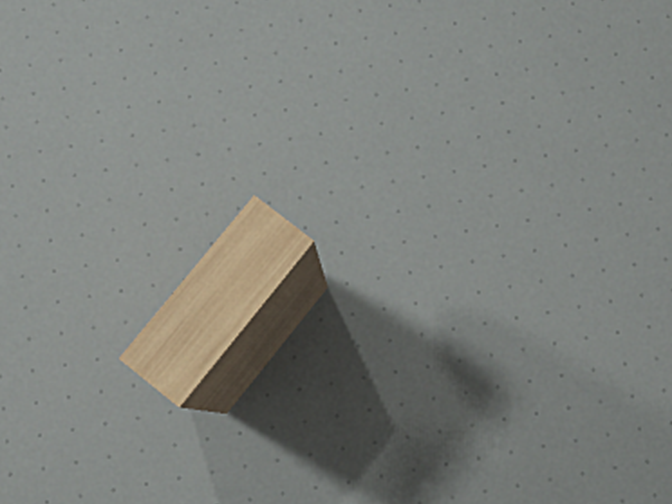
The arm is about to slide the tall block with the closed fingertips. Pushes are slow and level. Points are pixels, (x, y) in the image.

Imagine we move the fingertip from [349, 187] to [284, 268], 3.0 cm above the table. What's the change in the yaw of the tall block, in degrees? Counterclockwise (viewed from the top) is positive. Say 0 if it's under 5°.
0
